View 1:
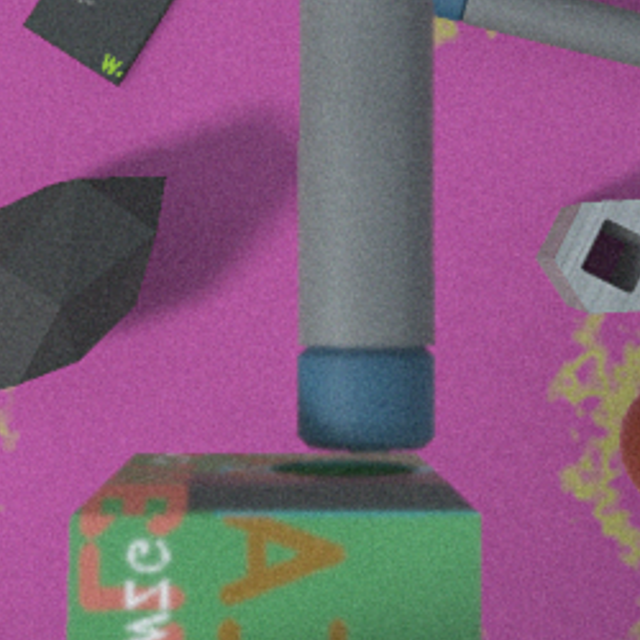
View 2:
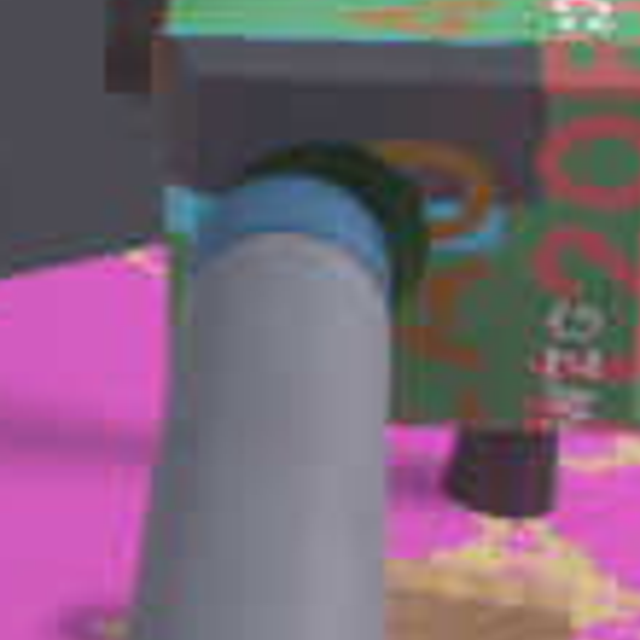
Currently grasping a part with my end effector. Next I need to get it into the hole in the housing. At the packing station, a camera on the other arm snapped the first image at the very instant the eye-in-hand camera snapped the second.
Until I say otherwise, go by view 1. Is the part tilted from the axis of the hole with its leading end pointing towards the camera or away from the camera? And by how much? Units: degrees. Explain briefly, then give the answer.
If it were straight, the part would be seen about 84° from end-on
It's seen about 84° from end-on
Its rear end leans 84 - 84 = 0°
Final answer: 0°

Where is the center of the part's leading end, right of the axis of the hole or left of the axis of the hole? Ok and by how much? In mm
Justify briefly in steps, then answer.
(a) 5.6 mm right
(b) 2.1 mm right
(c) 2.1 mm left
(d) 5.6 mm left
Leading end at [366, 446], hole at [343, 468]
Gap along the axis ≈ 2.0 mm
Pushed straight in, it lands at [366, 467]
Its miss has a component of 22.2 px right
Scale that way ≈ 10.38 px/mm
Offset = 22.2 / 10.38 = 2.1 mm
Final answer: b
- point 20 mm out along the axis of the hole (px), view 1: [344, 259]
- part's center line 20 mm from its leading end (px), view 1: [366, 240]
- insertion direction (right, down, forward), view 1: [0.00, 1.00, -0.10]
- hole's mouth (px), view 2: [323, 240]
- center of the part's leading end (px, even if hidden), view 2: [289, 261]
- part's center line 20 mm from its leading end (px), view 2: [276, 408]
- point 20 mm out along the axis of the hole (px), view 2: [313, 383]
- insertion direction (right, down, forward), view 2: [0.04, -0.35, 0.94]
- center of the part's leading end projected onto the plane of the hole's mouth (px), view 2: [290, 248]

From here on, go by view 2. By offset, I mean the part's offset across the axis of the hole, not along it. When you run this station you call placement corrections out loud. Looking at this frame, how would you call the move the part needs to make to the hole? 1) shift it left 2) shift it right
2

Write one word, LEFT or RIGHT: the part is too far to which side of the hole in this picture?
LEFT
